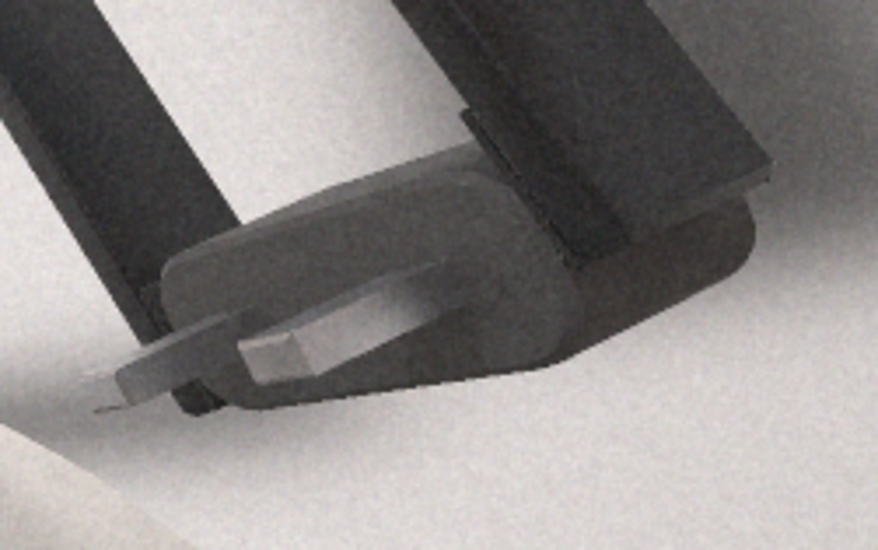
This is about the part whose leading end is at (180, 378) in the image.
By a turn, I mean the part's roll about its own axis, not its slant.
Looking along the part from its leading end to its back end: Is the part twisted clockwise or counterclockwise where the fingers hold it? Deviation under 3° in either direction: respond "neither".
clockwise

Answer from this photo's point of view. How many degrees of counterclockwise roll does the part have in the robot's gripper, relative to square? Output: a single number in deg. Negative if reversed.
-9
